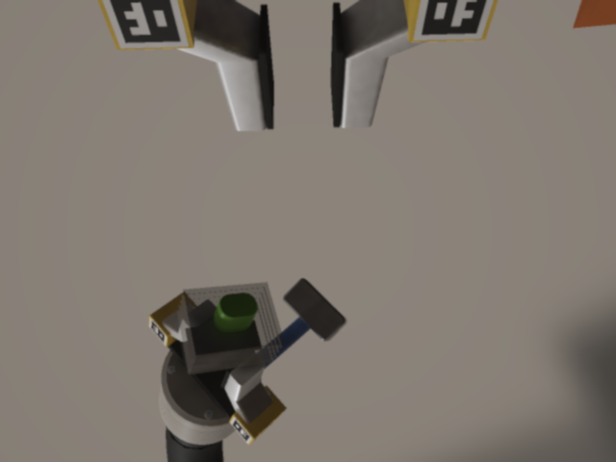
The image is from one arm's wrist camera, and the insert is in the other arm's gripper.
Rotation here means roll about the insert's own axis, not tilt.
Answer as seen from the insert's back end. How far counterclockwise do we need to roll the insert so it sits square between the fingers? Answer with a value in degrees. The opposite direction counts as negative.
-29
